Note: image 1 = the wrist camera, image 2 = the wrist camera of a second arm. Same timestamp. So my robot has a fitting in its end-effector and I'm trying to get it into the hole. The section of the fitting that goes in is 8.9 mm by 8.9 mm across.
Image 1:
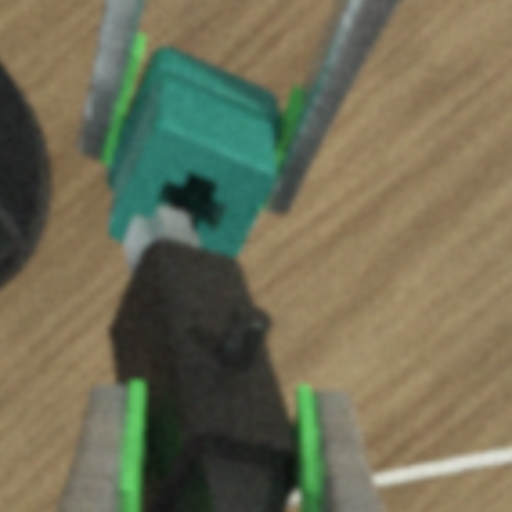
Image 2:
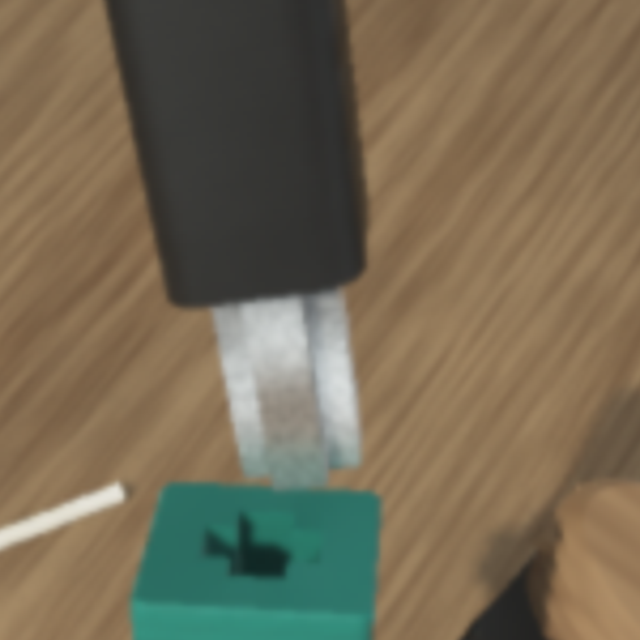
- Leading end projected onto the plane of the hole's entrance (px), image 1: (161, 217)
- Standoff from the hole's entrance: 5.8 mm
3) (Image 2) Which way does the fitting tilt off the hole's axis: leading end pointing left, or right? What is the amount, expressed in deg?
Right, 9 degrees
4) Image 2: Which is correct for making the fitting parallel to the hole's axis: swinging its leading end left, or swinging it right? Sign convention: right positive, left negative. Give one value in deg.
-9
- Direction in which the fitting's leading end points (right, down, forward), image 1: [-0.14, -0.64, 0.76]
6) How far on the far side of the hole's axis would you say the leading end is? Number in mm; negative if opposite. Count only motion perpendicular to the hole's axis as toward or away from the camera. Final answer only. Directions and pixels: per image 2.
2.9
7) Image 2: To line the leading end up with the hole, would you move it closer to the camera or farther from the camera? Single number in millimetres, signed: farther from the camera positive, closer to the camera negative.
-2.9
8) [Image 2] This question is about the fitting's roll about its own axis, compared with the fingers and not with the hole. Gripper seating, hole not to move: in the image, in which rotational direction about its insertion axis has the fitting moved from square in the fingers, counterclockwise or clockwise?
Clockwise
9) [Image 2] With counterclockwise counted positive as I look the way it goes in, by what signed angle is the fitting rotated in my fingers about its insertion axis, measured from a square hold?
-22°
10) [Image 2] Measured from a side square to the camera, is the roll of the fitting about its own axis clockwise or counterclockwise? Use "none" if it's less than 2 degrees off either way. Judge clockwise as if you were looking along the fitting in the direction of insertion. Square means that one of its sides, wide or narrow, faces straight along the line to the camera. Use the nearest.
Clockwise
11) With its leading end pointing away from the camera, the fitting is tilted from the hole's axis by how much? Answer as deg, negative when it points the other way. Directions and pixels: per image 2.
-1
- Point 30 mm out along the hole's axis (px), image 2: (263, 146)
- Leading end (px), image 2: (304, 459)
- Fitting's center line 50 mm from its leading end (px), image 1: (216, 482)
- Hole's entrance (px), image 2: (261, 543)
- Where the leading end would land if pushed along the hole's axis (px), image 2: (302, 524)
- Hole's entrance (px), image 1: (190, 206)
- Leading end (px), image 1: (160, 236)
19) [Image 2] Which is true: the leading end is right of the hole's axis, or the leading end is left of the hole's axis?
Right
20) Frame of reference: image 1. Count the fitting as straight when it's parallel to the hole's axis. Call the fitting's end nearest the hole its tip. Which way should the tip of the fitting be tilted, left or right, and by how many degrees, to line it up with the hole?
Right, 9 degrees
